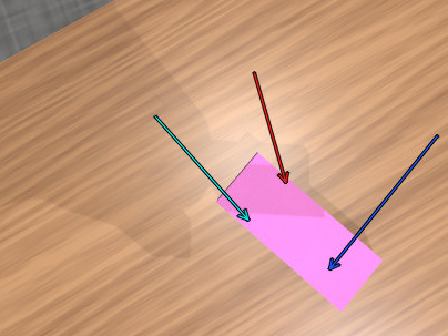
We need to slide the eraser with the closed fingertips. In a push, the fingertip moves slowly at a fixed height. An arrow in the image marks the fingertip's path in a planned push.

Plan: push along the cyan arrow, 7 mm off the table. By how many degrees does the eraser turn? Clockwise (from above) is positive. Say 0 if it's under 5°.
-16
